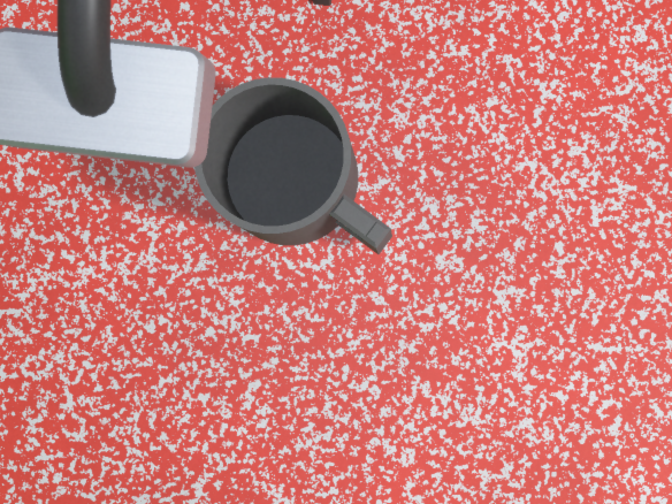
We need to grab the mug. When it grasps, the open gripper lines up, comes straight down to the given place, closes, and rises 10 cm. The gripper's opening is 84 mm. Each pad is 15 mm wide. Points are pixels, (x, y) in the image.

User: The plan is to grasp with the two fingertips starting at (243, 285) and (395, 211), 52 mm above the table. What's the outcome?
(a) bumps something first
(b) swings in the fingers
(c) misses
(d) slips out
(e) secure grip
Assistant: e
